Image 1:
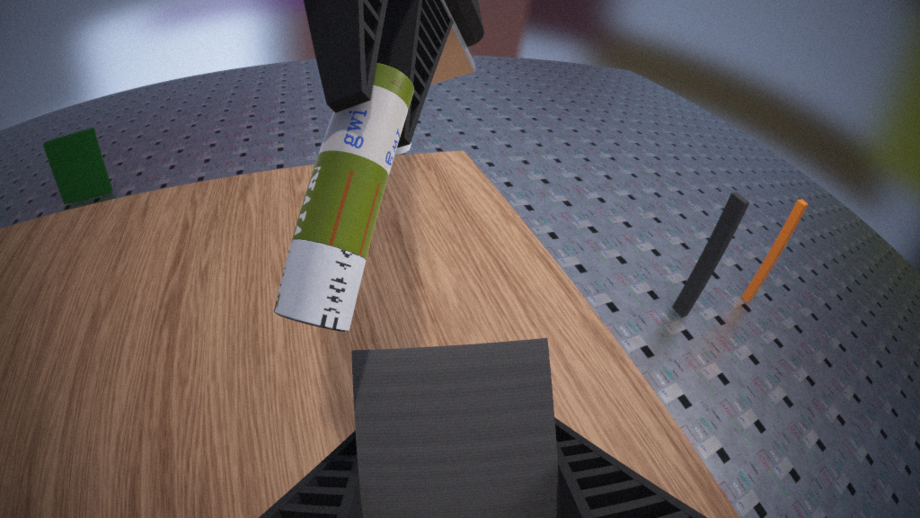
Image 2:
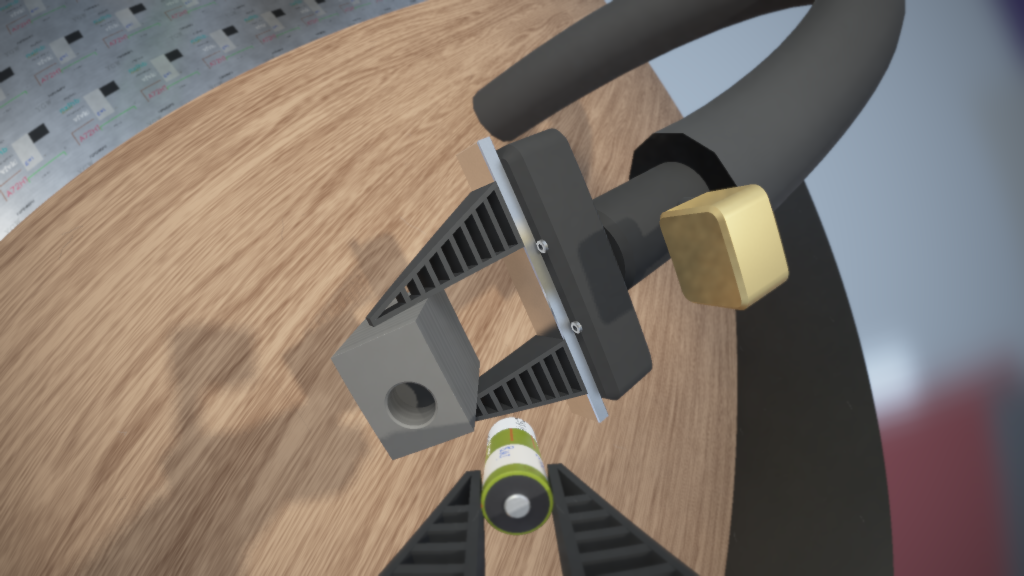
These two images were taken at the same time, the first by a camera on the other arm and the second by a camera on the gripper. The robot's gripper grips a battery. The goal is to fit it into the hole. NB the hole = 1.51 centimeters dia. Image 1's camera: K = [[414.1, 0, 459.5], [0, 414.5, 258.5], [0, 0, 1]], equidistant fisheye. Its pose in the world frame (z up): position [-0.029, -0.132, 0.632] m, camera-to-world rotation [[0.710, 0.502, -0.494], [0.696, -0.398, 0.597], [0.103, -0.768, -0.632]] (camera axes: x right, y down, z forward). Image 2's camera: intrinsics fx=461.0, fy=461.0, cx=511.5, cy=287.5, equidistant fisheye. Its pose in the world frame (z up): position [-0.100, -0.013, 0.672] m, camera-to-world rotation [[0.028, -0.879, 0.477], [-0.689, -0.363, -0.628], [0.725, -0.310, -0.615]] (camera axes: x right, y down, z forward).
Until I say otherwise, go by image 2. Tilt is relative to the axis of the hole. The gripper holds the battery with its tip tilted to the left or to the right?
The tip is tilted to the right.

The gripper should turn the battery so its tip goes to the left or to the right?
So the tip goes to the left.
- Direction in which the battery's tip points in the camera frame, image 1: [-0.21, 0.96, -0.17]
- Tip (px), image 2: (511, 440)
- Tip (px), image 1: (311, 322)
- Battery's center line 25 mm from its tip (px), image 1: (345, 191)

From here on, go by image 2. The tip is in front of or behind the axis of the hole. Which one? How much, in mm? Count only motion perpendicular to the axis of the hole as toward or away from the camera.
Behind, 4.4 mm

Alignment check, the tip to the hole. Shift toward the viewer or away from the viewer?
Toward
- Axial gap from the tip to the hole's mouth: 4.3 mm
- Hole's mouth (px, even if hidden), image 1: (433, 351)

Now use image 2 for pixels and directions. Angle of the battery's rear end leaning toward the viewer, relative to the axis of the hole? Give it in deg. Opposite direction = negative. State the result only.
17

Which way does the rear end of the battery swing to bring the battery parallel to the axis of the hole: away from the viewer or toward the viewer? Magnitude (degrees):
Away, 17°

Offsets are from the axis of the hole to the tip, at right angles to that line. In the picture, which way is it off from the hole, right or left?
right

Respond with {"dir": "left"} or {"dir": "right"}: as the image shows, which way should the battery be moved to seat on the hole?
{"dir": "left"}
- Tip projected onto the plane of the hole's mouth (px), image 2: (511, 432)
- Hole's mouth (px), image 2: (410, 405)
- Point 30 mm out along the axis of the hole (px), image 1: (426, 228)
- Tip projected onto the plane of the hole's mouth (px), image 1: (311, 346)

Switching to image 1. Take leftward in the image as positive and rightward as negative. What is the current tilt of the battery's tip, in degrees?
15°
